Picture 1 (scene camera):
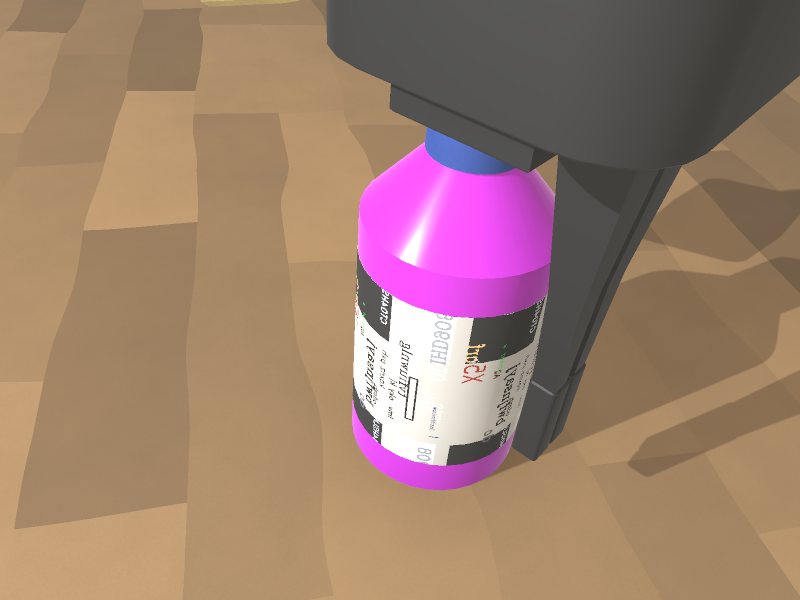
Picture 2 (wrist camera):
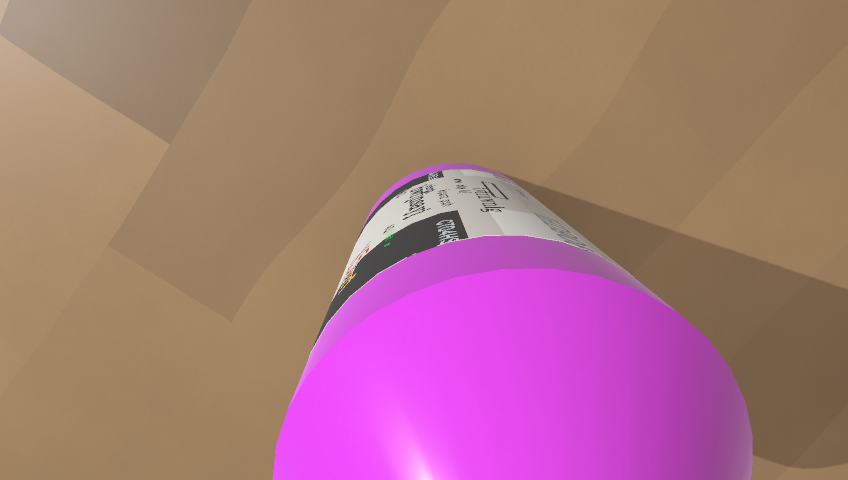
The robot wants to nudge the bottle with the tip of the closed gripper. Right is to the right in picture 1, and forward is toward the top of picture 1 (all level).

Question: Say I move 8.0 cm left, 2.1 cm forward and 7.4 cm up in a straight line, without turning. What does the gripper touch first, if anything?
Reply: The bottle
